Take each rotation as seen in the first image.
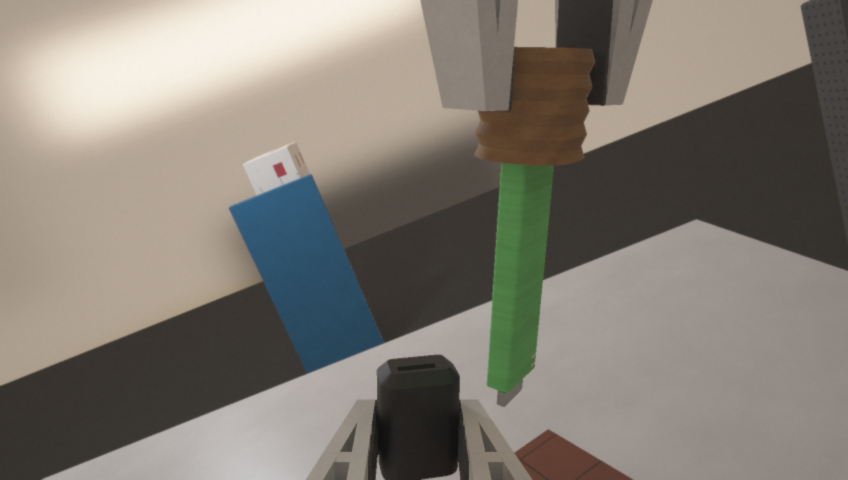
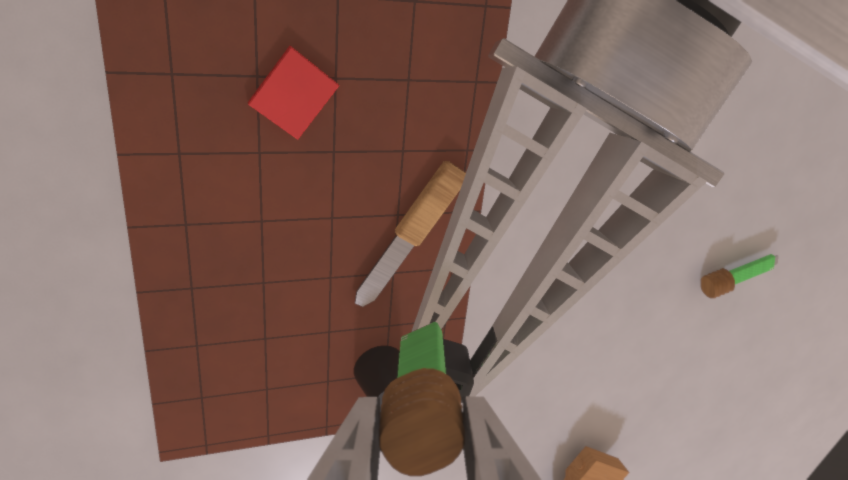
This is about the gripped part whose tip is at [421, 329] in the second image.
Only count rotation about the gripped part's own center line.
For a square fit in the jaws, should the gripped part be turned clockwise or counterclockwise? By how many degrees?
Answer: clockwise, 25°
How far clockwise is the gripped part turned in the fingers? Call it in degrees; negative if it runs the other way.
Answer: -25
